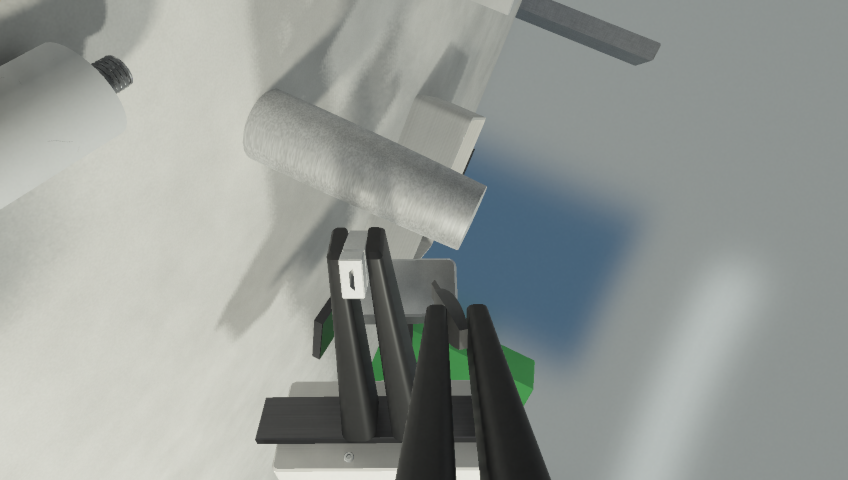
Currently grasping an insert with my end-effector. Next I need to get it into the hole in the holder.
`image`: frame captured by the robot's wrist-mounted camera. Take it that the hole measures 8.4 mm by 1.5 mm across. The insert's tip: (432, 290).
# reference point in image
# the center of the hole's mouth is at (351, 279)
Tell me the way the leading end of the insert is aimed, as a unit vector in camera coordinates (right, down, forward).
[-0.30, -0.42, 0.86]
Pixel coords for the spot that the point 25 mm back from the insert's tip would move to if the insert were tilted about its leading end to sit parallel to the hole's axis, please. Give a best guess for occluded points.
(433, 338)
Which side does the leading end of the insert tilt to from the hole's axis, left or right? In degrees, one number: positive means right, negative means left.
-18
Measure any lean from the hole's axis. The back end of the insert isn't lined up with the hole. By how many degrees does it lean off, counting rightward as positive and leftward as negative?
+18°
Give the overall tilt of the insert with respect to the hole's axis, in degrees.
18 deg
